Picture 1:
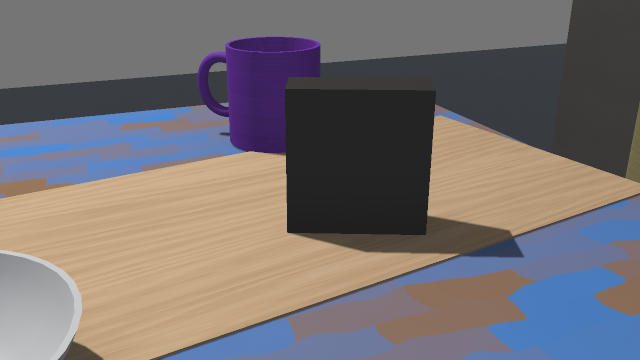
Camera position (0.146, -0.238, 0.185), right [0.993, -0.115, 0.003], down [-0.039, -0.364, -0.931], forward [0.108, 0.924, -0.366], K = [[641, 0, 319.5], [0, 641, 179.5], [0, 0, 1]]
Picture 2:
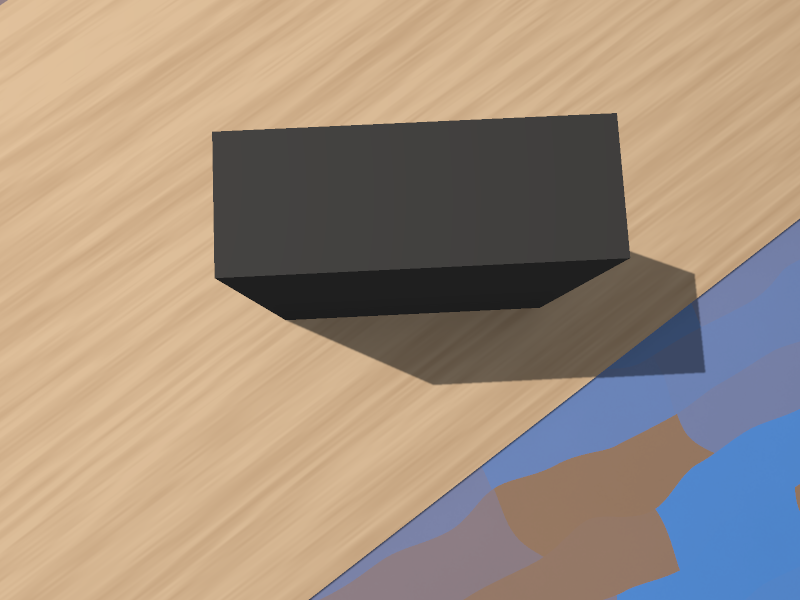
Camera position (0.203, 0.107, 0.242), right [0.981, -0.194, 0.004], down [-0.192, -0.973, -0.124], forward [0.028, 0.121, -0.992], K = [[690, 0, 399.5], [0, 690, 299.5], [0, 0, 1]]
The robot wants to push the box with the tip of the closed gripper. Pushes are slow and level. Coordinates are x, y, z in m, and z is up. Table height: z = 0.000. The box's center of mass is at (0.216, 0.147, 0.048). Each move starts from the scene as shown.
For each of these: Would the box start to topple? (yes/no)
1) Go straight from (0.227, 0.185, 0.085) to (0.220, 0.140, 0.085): yes
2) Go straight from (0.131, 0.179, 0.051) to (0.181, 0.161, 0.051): no
